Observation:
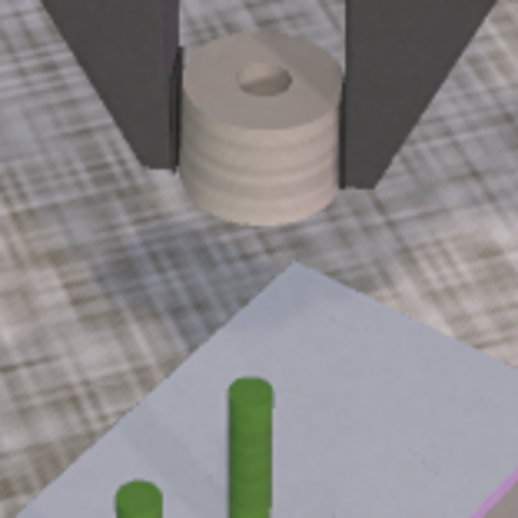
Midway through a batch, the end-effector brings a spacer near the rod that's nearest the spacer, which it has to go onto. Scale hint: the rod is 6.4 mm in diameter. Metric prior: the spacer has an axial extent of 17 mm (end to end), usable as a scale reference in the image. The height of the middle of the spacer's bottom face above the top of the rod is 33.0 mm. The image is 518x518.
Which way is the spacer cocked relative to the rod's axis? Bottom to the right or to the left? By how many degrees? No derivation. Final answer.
1.2° left
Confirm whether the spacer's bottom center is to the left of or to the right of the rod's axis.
Right
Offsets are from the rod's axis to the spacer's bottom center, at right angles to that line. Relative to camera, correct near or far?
Near
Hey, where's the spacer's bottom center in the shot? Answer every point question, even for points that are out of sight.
x=260, y=175
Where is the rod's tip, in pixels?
x=250, y=391
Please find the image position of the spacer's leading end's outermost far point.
x=260, y=126
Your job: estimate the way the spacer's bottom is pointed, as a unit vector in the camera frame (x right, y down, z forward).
[-0.02, 0.86, 0.51]
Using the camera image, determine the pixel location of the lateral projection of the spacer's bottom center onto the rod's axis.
x=252, y=209
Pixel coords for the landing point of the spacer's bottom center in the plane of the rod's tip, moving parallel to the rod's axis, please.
x=257, y=356
